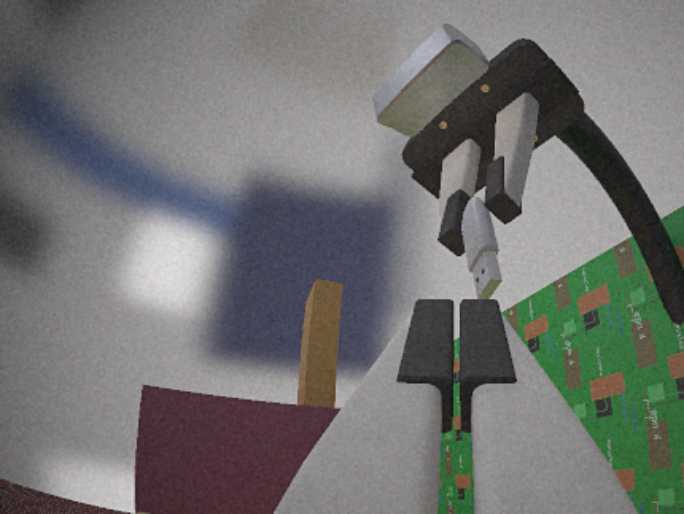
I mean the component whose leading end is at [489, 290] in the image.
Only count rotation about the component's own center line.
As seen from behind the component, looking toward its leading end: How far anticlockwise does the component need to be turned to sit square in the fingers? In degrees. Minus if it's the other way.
27

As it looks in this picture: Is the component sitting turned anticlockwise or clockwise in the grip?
Anticlockwise

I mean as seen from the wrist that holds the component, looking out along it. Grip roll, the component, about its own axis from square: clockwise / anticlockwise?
Clockwise
